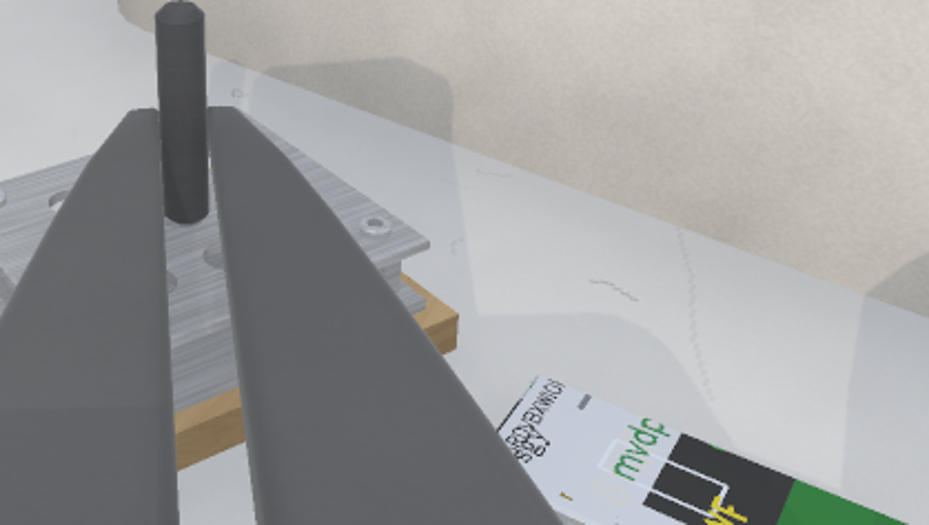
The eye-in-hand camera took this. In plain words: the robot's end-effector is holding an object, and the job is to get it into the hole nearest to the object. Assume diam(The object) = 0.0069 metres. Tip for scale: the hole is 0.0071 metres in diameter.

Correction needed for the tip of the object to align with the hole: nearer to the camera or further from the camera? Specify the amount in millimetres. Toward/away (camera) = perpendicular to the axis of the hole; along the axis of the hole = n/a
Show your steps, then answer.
Tip at (186, 216), hole at (181, 215)
Gap along the axis ≈ 1.5 mm
Pushed straight in, it lands at (186, 225)
Its miss has a component of 10.3 px nearer to the camera
Scale that way ≈ 3.68 px/mm
Offset = 10.3 / 3.68 = 2.8 mm
=> 2.8 mm further

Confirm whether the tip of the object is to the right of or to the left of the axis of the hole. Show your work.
Tip at (186, 216), hole at (181, 215)
Gap along the axis ≈ 1.5 mm
Pushed straight in, it lands at (186, 225)
Its miss has a component of 4.3 px to the right
Scale that way ≈ 6.74 px/mm
Offset = 4.3 / 6.74 = 0.6 mm
=> right

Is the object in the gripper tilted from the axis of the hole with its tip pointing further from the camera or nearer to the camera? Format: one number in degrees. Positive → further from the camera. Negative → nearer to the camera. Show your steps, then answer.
Tip at (186, 216)
30 mm back along its center line: (180, 30)
If it were straight, that would be at (182, 30)
The difference has a component of 0.4 px nearer to the camera
At about 2.92 px/mm, that's 0.4 / 2.92 = 0.1 mm
Its tail end leans asin(0.1 / 30) = 0° that way
=> 0
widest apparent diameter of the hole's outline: 47 px
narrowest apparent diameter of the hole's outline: 25 px
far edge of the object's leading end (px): (186, 208)
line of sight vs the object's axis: 57 deg
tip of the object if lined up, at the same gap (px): (181, 206)
